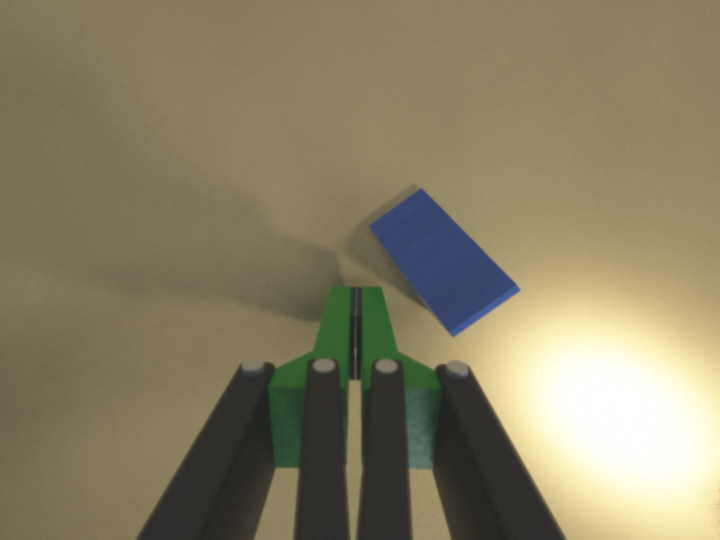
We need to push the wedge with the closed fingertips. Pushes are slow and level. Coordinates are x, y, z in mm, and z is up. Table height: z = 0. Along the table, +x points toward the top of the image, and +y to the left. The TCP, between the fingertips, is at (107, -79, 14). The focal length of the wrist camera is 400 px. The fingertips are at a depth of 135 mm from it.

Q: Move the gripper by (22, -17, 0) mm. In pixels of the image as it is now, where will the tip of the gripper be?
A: (408, 251)

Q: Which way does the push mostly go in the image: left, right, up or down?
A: up

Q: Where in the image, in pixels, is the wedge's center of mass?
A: (440, 266)

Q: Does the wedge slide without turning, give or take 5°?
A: No
